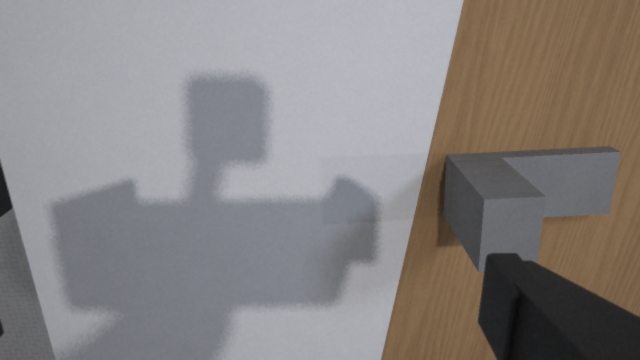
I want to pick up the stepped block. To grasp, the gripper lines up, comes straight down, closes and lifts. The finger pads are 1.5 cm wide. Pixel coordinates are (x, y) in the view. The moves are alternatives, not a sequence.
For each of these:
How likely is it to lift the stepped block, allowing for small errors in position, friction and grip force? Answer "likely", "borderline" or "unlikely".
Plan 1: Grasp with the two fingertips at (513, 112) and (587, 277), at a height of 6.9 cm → unlikely
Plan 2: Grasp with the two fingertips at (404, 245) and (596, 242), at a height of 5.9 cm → likely
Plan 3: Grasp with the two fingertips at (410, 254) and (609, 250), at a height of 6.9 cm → borderline
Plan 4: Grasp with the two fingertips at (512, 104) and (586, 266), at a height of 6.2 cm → unlikely
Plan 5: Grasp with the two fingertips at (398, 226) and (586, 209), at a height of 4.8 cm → likely
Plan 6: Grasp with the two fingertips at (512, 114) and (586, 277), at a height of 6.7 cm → unlikely
